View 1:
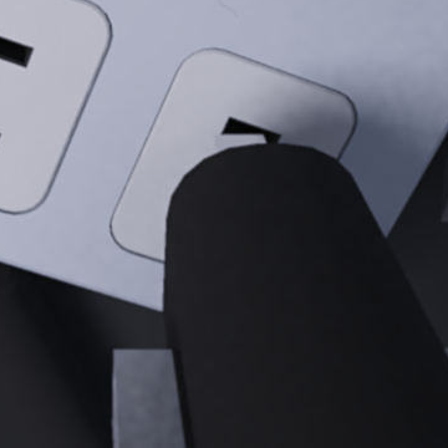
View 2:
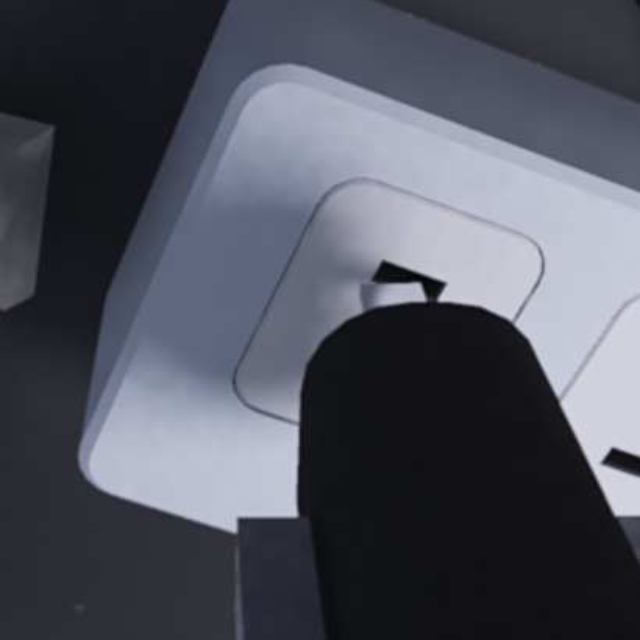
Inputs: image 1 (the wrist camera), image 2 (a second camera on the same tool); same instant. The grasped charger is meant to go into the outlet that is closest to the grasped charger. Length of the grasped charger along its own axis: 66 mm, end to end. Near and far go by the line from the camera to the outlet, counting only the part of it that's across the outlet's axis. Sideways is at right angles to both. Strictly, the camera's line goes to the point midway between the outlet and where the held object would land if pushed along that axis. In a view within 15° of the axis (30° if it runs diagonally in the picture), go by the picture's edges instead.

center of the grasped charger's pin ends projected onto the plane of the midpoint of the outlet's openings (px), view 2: (382, 328)
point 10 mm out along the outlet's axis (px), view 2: (394, 382)
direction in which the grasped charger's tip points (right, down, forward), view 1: [0.01, -0.44, 0.90]
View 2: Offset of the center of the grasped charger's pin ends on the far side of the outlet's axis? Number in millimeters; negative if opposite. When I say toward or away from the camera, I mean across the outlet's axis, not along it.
0
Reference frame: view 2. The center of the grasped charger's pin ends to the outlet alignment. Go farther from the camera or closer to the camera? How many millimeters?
0 mm
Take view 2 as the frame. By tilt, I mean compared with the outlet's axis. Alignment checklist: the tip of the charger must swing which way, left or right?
right
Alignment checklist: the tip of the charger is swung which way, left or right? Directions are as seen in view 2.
left
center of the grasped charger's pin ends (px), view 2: (385, 339)
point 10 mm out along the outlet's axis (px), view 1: (245, 210)
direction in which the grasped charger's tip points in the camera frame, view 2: [0.01, -0.44, 0.90]
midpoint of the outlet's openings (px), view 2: (383, 327)
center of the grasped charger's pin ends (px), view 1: (234, 181)
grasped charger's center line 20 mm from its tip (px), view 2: (416, 452)
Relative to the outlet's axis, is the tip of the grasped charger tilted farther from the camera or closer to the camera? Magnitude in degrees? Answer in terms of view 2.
2° farther
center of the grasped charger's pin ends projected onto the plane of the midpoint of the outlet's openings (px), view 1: (231, 174)
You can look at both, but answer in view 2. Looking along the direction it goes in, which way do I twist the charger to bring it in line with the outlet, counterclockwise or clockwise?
Twist it 21° clockwise.
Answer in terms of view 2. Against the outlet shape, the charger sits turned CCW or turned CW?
CCW
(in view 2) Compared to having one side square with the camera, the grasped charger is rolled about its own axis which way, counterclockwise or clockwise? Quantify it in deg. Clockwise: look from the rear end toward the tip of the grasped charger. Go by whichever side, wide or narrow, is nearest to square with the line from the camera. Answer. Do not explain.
17° clockwise
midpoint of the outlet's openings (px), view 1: (231, 175)
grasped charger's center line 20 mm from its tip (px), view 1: (260, 267)
